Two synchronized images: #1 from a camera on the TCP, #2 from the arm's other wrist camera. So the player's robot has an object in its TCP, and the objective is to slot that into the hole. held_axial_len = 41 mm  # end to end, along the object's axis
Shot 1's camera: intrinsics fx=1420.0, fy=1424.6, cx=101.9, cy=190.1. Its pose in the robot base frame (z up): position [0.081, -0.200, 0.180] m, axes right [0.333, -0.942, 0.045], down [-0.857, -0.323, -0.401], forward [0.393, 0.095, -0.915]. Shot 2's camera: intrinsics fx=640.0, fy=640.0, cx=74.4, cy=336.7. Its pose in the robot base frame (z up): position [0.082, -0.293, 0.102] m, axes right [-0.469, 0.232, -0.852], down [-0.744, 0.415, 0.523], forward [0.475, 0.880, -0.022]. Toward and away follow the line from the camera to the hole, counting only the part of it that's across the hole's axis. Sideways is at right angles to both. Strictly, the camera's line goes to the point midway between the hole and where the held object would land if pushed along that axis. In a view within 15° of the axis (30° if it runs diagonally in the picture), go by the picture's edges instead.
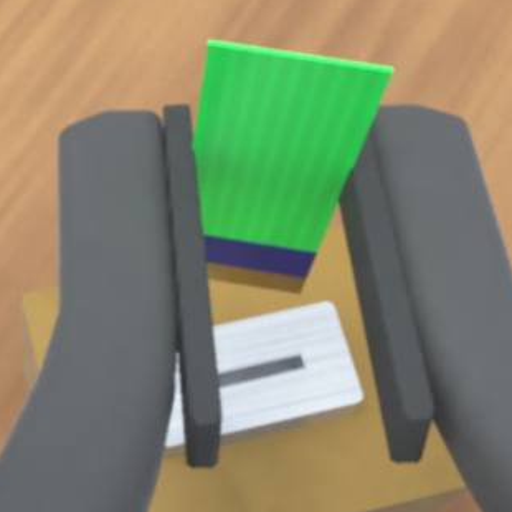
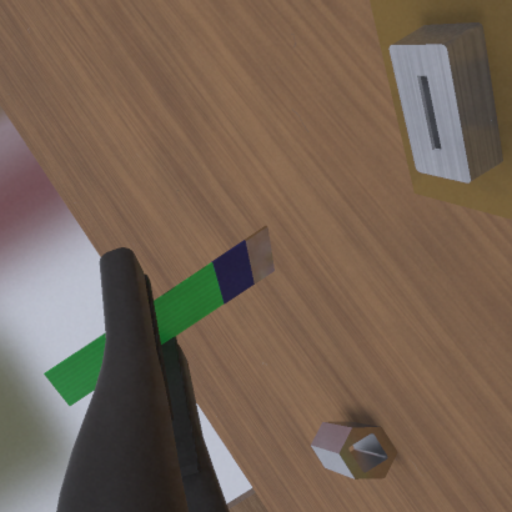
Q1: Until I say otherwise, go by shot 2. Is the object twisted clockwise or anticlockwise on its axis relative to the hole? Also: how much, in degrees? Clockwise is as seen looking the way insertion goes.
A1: Clockwise, 23°

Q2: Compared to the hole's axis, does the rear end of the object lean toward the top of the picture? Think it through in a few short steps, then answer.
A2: Tip at (270, 249)
30 mm back along its center line: (112, 354)
If it were straight, that would be at (109, 348)
The difference has a component of 6.7 px toward the bottom of the picture
At about 6.36 px/mm, that's 6.7 / 6.36 = 1.1 mm
Its rear end leans asin(1.1 / 30) = 2° that way, so its tip points toward the top of the picture
=> No

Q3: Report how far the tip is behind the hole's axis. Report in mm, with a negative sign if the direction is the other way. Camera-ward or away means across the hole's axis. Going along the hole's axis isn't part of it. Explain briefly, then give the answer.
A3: Shot 2: tip at (270, 249), hole at (429, 114)
Shot 1: tip at (236, 281), hole at (249, 372)
Let g be the gap along the axis, d the offset away from shot 2's camera, and s the offset downward in shot 2
s ≈ 4.9 mm
In shot 2 it looks 27.2 mm out along the axis: 0.82 g + 0.57 d - 0.01 s = 27.2
In shot 1 it looks -4.4 mm across the axis (right is positive): -0.94 d - 0.33 s = -4.4
Solving: g = 31.2 mm, d = 3.0 mm
=> +3.0

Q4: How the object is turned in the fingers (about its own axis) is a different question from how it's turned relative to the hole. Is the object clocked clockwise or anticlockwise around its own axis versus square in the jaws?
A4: Clockwise

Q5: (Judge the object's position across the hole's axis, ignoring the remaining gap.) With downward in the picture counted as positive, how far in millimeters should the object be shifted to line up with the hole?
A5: -4.9 mm

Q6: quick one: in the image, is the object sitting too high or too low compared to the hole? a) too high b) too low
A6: b

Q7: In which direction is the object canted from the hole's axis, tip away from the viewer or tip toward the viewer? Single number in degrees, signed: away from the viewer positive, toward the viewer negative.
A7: -1
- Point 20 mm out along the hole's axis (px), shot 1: (279, 311)
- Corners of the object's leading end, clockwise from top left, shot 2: (266, 225), (267, 226), (274, 270), (273, 269)
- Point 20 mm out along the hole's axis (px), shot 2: (320, 181)
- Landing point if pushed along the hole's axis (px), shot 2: (435, 147)
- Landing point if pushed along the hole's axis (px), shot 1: (197, 382)

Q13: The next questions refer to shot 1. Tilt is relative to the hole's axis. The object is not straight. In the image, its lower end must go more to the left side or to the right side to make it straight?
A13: left

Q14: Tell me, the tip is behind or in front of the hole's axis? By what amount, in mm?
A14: In front, 3.4 mm
